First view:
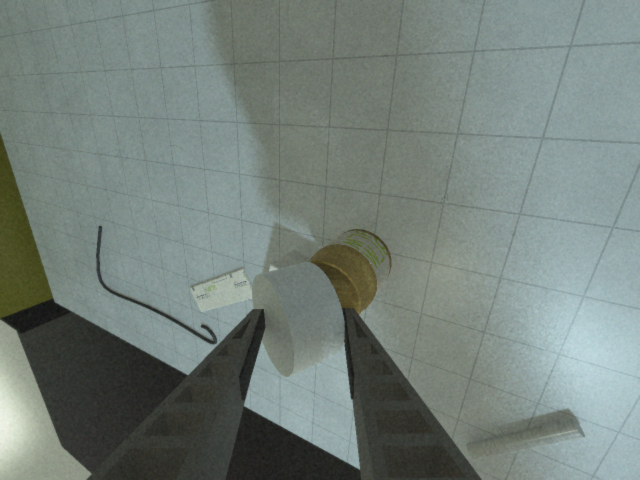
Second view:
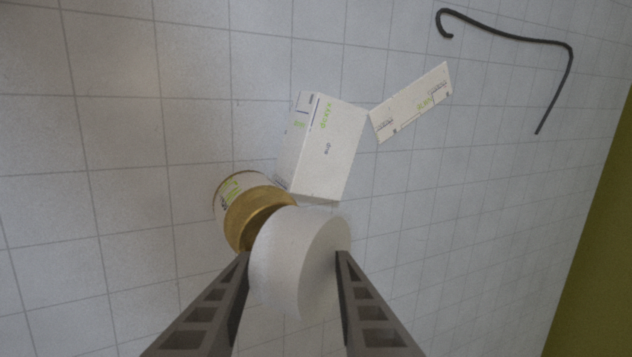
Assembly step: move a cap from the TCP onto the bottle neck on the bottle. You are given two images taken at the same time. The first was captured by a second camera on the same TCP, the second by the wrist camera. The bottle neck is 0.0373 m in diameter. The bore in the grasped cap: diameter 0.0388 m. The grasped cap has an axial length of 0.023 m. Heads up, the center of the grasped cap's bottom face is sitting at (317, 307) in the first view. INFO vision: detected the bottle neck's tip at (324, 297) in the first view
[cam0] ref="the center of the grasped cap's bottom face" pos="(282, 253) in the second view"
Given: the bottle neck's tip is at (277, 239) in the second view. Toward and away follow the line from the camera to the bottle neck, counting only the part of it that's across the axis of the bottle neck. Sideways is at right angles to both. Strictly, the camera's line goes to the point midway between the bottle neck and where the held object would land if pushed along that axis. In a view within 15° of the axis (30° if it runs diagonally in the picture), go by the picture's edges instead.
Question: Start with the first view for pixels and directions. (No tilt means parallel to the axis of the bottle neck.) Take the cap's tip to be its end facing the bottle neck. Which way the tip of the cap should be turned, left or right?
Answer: It should be turned to the left.
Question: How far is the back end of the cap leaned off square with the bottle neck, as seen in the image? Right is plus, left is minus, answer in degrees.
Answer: -24°
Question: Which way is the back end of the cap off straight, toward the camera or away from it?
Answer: Away from the camera, by 20°.
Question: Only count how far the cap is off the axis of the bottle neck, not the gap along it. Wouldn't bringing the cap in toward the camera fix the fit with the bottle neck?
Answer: No
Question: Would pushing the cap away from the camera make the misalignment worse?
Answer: No
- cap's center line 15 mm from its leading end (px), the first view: (287, 318)
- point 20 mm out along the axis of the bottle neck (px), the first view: (303, 318)
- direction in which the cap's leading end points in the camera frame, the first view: [0.85, -0.19, 0.49]
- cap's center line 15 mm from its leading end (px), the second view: (311, 263)
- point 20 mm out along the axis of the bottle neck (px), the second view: (294, 261)
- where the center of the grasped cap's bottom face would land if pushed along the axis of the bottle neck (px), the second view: (273, 242)
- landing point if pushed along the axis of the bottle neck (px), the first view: (327, 296)
